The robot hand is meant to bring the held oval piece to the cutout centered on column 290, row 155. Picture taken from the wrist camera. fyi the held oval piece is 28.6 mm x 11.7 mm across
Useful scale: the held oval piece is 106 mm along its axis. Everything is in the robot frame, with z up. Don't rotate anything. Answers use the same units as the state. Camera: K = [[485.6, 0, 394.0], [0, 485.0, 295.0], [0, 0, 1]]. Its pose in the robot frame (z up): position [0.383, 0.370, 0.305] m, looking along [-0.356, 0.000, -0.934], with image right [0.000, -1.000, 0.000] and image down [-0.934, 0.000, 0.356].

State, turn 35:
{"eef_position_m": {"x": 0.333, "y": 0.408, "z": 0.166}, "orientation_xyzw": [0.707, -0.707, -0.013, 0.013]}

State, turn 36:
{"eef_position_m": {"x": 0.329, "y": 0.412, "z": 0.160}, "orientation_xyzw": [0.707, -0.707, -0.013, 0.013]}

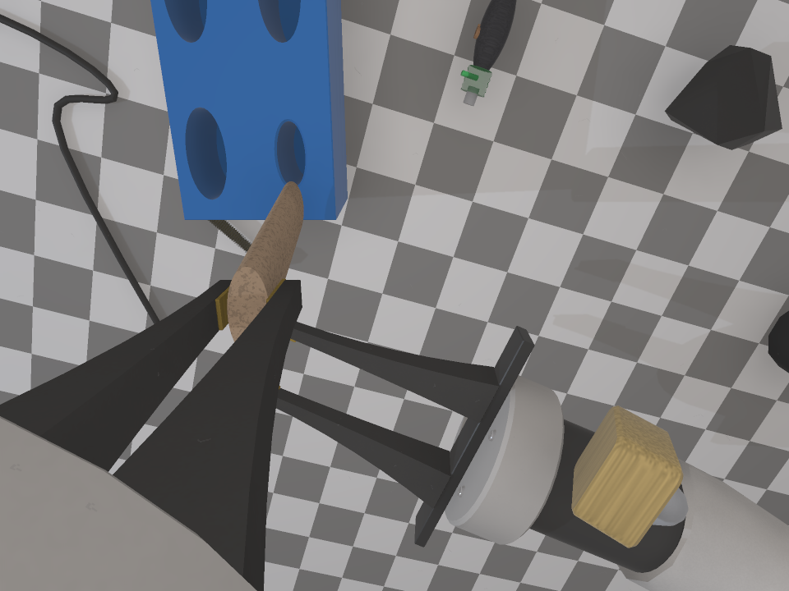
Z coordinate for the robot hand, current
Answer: 0.160
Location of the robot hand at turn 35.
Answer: {"x": 0.333, "y": 0.408, "z": 0.166}
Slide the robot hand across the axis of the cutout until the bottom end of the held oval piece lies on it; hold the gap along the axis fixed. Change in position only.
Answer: {"x": 0.025, "y": 0.000, "z": 0.000}
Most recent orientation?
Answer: [0.707, -0.707, -0.013, 0.013]
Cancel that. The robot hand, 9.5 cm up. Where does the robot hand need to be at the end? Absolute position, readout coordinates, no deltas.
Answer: {"x": 0.329, "y": 0.412, "z": 0.255}
